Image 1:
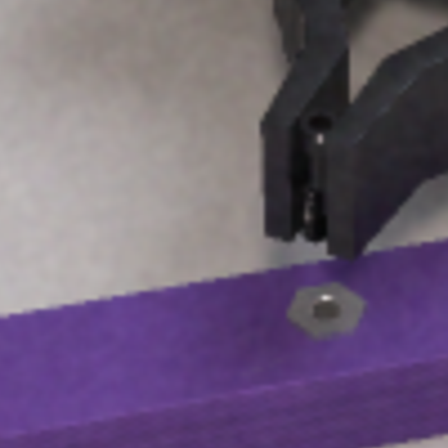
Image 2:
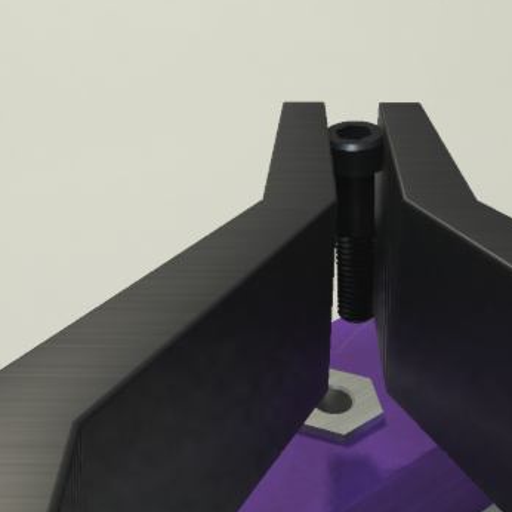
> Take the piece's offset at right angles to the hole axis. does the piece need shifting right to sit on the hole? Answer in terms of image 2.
no

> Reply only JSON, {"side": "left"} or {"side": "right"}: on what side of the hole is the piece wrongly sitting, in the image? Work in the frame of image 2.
{"side": "right"}

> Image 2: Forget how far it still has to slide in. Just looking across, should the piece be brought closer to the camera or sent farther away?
farther away

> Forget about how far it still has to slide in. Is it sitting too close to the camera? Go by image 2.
Yes

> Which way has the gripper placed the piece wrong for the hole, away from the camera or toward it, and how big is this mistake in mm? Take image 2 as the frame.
Toward the camera, 1 mm.

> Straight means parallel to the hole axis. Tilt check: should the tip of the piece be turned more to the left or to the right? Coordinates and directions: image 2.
left
